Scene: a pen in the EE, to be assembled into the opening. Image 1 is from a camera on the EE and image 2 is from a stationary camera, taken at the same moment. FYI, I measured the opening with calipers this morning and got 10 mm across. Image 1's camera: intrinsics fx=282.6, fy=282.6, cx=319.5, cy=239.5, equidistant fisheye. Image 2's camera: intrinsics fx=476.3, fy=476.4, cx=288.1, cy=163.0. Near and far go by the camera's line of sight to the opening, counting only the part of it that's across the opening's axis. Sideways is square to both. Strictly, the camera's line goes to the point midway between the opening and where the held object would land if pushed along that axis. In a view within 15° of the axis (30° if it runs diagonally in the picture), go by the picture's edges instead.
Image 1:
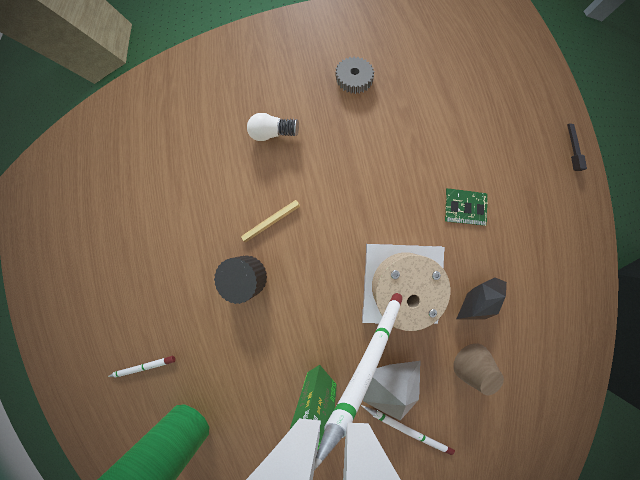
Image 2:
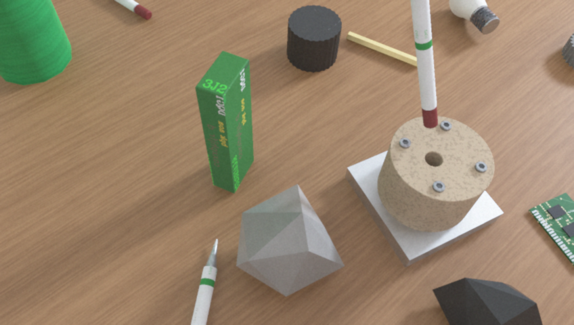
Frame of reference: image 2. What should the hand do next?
Tilt the pen's tail end 21° right, pivoting on its leading end. Shift the pen 9.7 mm right and 12.5 mm to the near side. Then guide it straight in.
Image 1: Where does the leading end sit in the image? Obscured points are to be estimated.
(397, 297)
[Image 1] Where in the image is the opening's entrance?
(413, 301)
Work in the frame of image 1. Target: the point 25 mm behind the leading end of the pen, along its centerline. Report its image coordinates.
(391, 312)
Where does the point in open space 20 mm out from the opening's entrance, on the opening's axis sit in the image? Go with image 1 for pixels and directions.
(419, 307)
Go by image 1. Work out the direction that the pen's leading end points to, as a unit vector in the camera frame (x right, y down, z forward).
[0.40, -0.19, 0.90]
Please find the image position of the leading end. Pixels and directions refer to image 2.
(430, 124)
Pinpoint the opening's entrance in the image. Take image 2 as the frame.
(433, 158)
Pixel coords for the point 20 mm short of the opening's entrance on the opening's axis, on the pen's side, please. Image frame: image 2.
(444, 137)
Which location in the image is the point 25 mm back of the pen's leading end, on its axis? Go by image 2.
(427, 90)
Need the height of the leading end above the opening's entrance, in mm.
11.1
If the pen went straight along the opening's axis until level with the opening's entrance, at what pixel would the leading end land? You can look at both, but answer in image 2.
(425, 136)
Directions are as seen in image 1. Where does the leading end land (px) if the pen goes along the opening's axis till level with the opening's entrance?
(394, 294)
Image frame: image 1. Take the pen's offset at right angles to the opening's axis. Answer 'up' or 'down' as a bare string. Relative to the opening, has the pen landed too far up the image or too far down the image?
up
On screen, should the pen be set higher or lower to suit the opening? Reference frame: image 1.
lower
